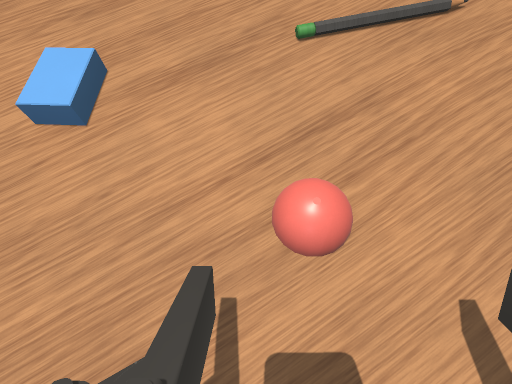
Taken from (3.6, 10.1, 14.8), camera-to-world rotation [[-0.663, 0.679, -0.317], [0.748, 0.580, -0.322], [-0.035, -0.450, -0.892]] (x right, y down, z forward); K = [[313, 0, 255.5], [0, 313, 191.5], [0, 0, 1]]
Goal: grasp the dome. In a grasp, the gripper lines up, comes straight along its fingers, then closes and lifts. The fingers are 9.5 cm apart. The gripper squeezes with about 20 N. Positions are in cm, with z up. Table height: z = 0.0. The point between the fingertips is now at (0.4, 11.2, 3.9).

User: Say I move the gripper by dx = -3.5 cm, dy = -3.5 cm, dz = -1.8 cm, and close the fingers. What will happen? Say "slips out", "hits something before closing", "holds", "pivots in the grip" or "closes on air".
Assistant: slips out

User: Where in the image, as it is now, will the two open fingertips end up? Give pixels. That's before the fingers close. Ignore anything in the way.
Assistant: (219, 186) and (430, 185)

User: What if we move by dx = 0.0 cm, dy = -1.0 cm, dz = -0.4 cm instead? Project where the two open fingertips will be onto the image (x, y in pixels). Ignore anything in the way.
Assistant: (196, 274) and (466, 276)

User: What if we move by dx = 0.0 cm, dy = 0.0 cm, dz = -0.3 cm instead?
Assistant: (215, 293) and (497, 295)

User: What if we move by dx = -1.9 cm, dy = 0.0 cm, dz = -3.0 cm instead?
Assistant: (255, 268) and (476, 269)

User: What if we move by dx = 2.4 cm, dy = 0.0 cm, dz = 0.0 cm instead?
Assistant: (160, 351) and (472, 356)
